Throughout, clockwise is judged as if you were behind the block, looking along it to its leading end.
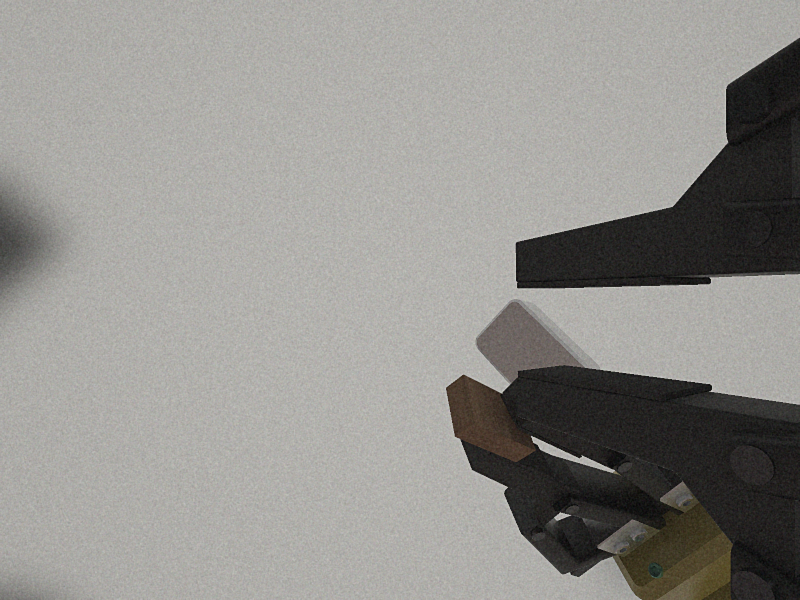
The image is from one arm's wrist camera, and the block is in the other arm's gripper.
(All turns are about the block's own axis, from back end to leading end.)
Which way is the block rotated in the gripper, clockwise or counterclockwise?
counterclockwise
